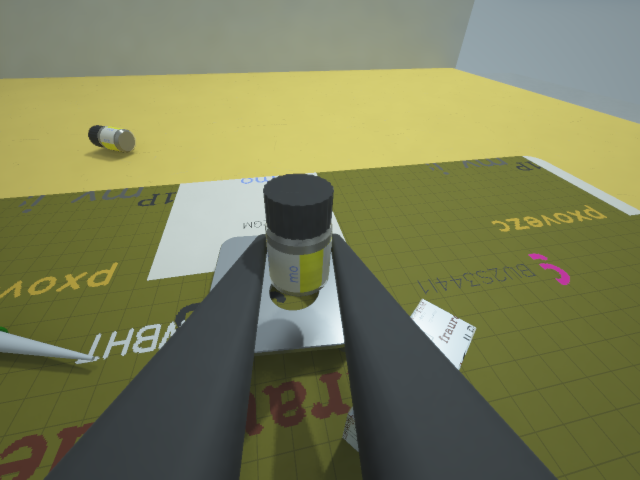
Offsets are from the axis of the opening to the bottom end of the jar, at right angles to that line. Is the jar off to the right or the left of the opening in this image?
The right

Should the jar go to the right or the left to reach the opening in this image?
The left

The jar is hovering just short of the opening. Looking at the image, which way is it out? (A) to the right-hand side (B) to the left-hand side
A

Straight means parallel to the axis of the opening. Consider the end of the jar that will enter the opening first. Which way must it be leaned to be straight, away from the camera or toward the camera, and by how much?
Away from the camera, 3°

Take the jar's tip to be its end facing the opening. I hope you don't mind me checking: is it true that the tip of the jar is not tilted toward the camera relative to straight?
No

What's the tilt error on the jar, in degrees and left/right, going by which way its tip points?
2° left

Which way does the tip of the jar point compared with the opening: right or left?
Left

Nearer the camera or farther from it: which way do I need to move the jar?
Farther from it.

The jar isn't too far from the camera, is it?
No, it isn't.
